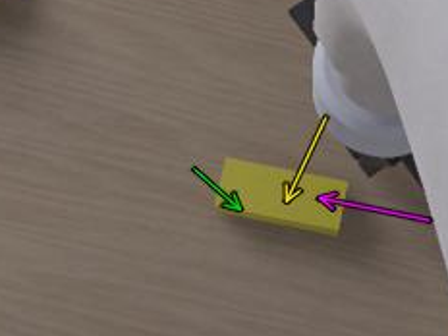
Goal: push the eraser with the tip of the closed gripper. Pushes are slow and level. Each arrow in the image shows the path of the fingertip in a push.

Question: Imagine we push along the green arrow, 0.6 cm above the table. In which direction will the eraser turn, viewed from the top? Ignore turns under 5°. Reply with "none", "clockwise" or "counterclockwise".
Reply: counterclockwise
